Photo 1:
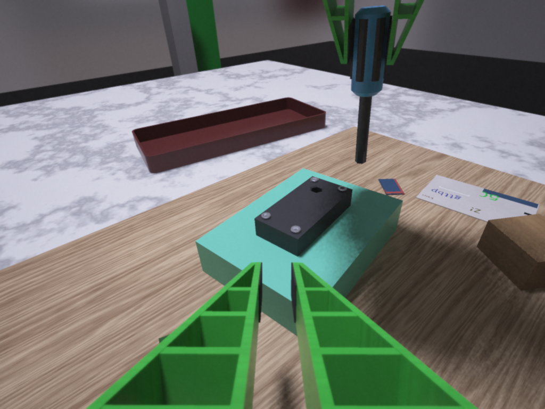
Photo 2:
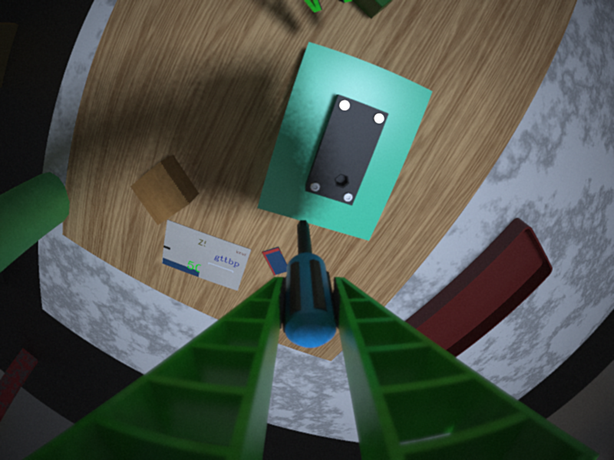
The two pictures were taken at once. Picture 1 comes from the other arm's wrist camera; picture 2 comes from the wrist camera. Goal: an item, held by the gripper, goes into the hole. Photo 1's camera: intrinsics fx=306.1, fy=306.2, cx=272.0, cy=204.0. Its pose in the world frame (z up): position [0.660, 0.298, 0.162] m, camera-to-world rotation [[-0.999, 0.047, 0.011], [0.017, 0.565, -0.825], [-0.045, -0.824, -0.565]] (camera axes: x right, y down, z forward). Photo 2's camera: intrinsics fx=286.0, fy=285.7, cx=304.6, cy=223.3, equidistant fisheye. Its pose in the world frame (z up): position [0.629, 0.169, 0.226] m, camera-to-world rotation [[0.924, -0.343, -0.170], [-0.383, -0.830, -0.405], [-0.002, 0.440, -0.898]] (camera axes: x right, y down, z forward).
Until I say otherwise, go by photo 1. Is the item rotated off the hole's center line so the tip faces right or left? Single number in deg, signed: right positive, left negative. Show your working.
Tip at (360, 161)
50 mm back along its center line: (366, 93)
If it were straight, that would be at (369, 93)
The difference has a component of 3.3 px left
At about 1.58 px/mm, that's 3.3 / 1.58 = 2.1 mm
Its back end leans asin(2.1 / 50) = 2° that way, so its tip points right
So: 2
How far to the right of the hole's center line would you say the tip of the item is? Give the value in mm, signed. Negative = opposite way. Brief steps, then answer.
Tip at (360, 161), hole at (316, 189)
Gap along the axis ≈ 13.2 mm
Pushed straight in, it lands at (358, 177)
Its miss has a component of 40.6 px right
Scale that way ≈ 1.35 px/mm
Offset = 40.6 / 1.35 = 30.1 mm
So: 30.1
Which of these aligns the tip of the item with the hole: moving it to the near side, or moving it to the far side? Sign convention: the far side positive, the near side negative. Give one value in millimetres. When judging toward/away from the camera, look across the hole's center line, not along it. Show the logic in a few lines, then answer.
Photo 1: tip at (360, 161), hole at (316, 189)
Photo 2: tip at (302, 224), hole at (341, 181)
Let g be the gap along the axis, d the offset away from photo 1's camera, and s the offset to the right in photo 1
s ≈ 30.0 mm
In photo 1 it looks 21.4 mm out along the axis: 0.85 g + 0.52 d - 0.04 s = 21.4
In photo 2 it looks 17.4 mm out along the axis: 0.32 g + 0.92 d - 0.23 s = 17.4
Solving: g = 13.2 mm, d = 21.8 mm
So: -21.8
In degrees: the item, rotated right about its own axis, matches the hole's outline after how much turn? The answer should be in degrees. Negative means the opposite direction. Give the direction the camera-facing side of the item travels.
-18
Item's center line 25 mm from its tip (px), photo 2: (304, 242)
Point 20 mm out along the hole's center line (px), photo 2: (345, 191)
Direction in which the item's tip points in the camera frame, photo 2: [-0.04, -0.42, 0.90]
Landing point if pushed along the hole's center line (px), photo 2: (303, 216)
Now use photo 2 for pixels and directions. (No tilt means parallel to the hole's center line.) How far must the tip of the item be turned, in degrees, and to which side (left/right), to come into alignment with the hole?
2 degrees, right
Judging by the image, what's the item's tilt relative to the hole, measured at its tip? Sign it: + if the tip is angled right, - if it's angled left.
-2°
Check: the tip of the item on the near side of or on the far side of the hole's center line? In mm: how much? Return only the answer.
21.7 mm to the far side
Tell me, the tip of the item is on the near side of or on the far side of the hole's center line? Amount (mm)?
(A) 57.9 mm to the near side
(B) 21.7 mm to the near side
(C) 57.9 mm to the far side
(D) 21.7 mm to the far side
D
